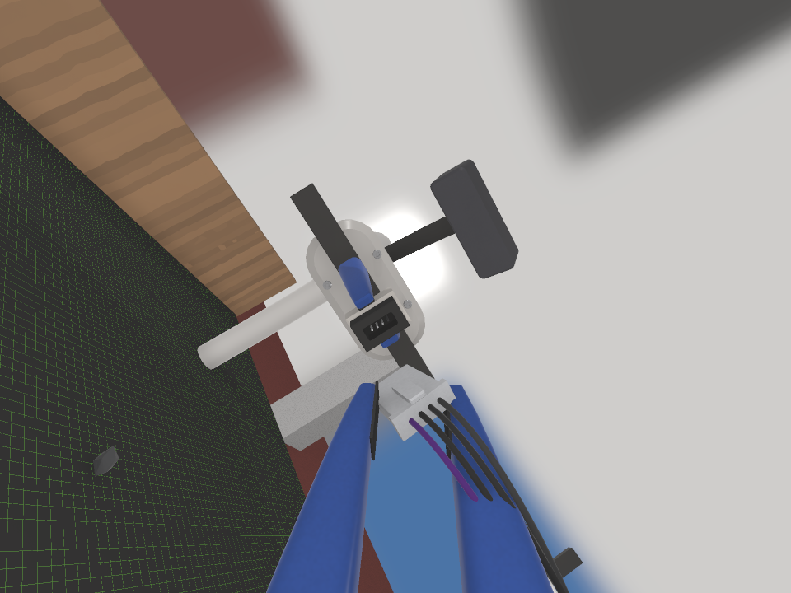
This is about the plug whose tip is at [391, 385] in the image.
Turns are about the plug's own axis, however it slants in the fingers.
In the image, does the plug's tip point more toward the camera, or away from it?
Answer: away

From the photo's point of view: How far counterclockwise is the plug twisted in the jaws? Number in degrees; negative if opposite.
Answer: 30

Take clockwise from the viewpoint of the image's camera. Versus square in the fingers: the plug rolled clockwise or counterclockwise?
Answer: counterclockwise

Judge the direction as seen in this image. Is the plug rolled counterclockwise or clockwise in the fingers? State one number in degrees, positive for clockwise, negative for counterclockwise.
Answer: -30
